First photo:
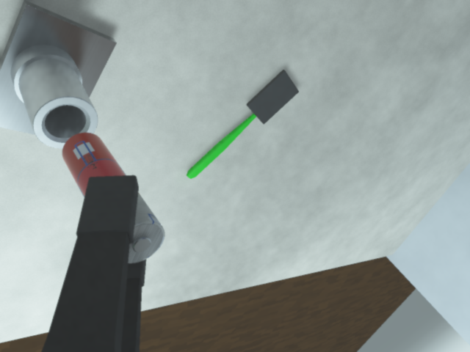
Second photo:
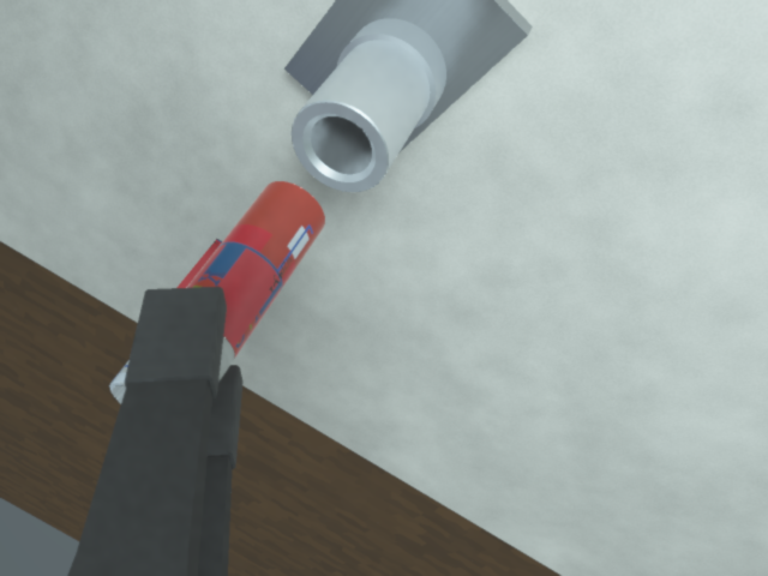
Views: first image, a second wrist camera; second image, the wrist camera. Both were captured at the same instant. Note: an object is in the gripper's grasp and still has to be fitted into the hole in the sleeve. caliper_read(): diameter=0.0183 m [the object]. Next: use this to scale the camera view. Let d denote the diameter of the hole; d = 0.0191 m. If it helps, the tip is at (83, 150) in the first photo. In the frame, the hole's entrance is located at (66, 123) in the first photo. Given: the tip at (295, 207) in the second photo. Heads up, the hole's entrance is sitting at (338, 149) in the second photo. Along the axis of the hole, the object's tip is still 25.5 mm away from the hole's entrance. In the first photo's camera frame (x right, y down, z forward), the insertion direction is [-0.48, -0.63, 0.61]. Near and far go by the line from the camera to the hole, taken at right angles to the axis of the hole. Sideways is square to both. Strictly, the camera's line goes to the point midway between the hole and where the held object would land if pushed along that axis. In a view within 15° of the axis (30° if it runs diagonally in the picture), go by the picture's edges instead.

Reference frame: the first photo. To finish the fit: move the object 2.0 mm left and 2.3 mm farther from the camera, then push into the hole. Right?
Not yet. Tilt the object's back end 4° left and 6° farther from the camera, pivoting on its tip. Then make that move, and push it straight in.
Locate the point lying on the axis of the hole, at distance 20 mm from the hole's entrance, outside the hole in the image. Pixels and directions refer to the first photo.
(77, 148)
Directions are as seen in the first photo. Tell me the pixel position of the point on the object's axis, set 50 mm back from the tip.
(124, 217)
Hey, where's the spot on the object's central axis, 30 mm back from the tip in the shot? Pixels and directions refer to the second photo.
(234, 289)
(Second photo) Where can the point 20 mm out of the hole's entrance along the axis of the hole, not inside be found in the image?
(309, 189)
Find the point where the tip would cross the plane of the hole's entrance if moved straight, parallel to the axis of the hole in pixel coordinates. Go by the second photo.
(333, 155)
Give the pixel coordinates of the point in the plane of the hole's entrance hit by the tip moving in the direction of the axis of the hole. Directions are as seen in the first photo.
(69, 118)
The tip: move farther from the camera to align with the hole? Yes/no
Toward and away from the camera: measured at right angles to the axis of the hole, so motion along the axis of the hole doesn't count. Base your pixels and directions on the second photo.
no
